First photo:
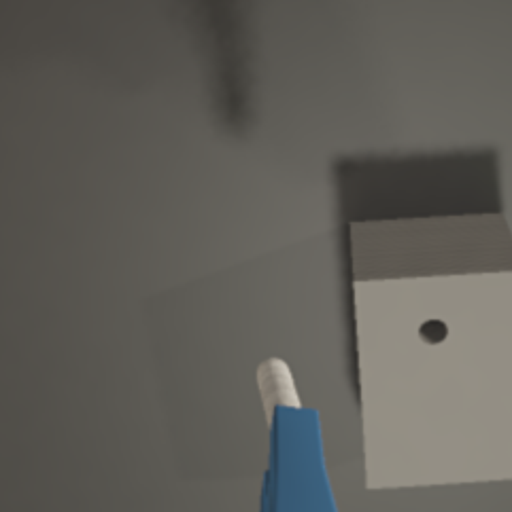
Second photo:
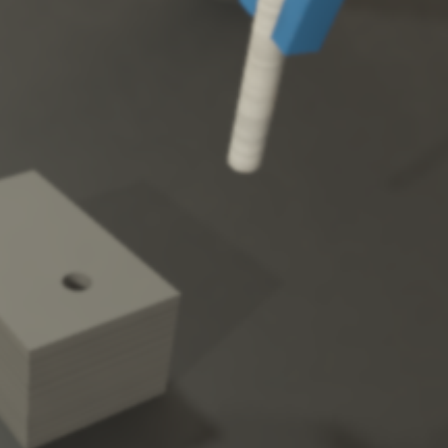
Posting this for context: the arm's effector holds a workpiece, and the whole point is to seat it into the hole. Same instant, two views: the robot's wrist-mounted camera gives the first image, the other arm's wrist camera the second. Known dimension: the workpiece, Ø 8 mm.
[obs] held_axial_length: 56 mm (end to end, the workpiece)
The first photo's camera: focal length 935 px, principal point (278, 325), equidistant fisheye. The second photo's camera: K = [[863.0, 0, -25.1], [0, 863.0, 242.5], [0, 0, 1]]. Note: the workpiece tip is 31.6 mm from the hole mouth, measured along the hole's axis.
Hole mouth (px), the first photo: (433, 331)
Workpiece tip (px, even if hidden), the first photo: (272, 372)
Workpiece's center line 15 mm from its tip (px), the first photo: (279, 398)
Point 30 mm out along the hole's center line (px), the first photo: (444, 395)
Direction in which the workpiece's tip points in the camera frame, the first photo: [-0.12, -0.36, 0.93]
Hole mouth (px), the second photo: (76, 281)
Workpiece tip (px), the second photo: (244, 162)
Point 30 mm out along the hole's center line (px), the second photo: (83, 188)
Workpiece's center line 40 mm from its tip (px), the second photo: (270, 35)
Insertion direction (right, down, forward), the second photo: [0.01, 0.82, 0.57]
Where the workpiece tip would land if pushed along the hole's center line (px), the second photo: (225, 259)
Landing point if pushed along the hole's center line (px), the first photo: (277, 306)
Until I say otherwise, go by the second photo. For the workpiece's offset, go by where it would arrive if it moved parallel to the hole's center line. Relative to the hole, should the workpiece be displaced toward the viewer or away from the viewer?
Toward the viewer
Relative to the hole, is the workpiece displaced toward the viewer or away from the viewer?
Away from the viewer
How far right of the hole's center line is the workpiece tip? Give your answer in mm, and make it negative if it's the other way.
39.6
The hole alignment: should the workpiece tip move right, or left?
Left
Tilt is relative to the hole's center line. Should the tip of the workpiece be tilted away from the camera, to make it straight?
No
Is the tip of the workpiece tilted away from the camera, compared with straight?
Yes
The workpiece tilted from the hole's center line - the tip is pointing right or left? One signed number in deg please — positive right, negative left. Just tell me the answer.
0.6
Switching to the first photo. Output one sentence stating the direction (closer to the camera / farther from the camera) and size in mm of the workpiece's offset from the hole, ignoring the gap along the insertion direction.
The workpiece is 11.3 mm closer to the camera.
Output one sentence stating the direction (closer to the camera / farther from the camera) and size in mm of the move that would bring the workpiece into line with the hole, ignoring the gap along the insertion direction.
Move it 11.3 mm farther from the camera.
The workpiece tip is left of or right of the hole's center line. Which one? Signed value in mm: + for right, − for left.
-42.9
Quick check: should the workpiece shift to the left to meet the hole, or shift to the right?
It should shift to the right.
